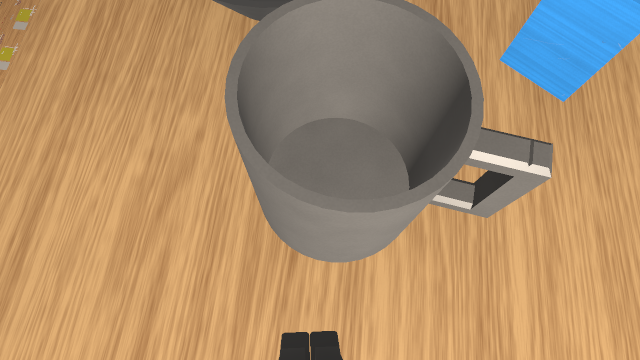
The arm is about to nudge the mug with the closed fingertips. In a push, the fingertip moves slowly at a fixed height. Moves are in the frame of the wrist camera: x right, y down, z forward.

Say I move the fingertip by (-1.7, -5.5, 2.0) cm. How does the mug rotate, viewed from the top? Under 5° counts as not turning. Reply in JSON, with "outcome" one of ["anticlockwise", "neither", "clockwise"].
{"outcome": "clockwise"}
